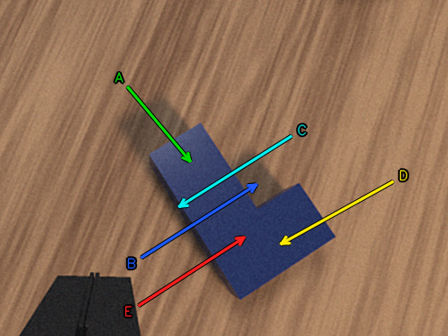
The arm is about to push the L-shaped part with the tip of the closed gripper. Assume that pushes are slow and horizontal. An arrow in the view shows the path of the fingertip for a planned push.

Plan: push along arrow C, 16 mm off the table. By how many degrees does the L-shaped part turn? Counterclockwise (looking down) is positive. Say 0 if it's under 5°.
48
